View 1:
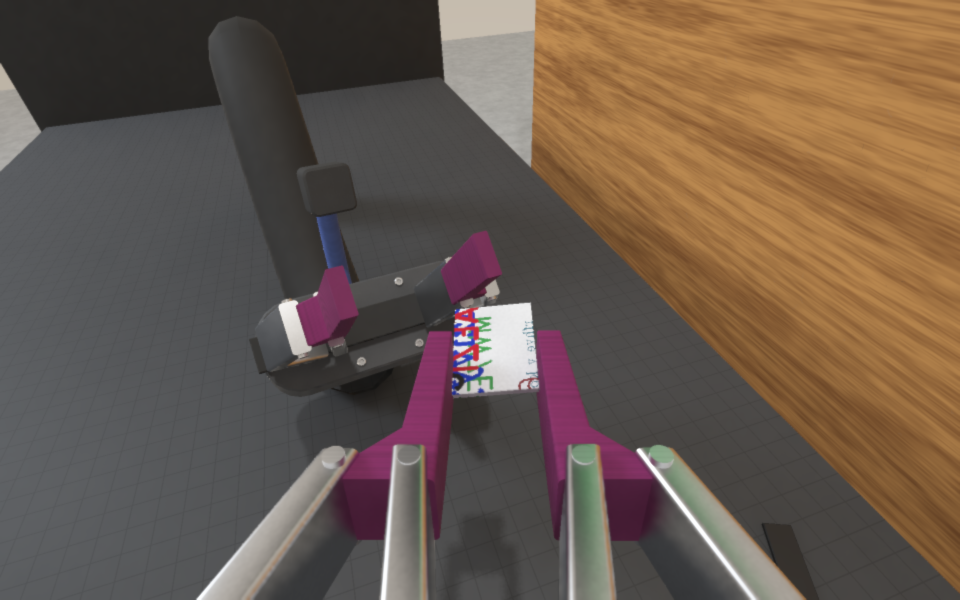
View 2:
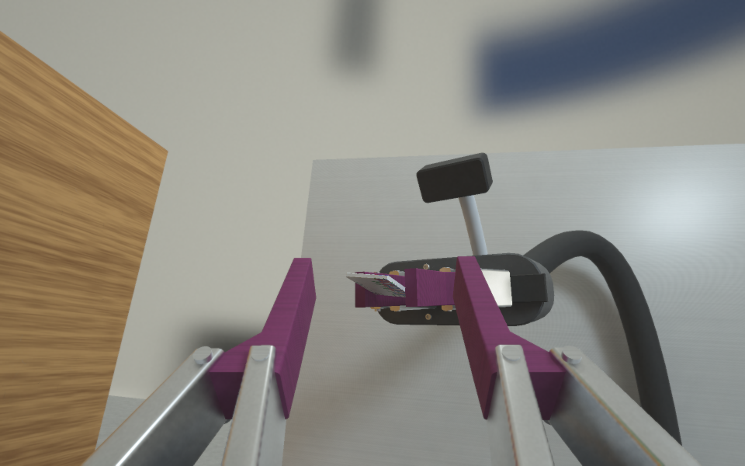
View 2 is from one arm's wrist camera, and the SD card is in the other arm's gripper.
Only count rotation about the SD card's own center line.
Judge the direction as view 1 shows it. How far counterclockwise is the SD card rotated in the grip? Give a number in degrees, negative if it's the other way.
6
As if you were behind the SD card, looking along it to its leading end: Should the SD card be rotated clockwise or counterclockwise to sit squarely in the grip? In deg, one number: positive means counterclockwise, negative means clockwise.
-6
